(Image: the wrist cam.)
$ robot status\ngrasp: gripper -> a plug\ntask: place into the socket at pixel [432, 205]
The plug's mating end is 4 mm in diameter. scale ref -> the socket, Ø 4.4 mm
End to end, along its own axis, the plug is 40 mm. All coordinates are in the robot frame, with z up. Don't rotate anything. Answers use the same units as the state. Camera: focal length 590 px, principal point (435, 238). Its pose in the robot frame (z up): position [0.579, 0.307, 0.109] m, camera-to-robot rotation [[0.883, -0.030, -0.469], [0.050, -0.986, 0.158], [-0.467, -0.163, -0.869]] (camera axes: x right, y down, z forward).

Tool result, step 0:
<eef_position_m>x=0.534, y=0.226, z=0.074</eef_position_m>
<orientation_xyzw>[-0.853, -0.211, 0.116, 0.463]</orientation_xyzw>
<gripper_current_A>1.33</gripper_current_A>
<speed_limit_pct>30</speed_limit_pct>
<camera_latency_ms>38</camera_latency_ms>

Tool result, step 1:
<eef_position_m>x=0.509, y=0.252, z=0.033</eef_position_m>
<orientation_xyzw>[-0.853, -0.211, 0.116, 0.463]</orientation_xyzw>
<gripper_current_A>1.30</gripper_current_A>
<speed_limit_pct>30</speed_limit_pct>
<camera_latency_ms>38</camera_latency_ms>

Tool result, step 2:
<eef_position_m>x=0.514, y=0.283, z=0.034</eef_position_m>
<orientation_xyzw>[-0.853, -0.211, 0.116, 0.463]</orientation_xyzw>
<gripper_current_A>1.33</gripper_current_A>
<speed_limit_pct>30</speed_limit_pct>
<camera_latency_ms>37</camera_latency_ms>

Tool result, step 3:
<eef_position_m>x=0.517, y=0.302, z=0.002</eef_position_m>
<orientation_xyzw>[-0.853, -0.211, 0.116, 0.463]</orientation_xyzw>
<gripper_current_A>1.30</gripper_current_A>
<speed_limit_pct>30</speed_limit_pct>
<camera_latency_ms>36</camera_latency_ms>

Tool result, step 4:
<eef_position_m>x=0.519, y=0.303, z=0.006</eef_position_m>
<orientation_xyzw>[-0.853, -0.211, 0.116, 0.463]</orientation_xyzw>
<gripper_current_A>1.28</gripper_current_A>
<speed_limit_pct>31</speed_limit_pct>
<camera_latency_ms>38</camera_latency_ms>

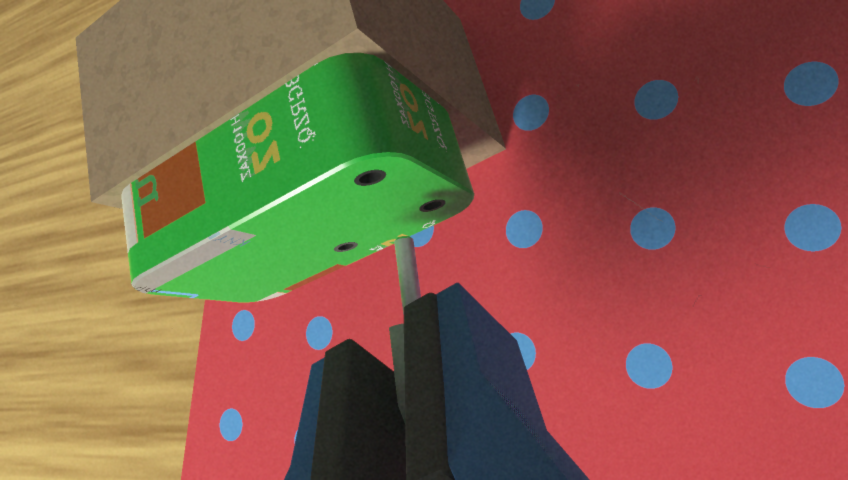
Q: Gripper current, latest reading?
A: 1.28 A
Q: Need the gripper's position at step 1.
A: x=0.509, y=0.252, z=0.033
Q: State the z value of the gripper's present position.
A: 0.006
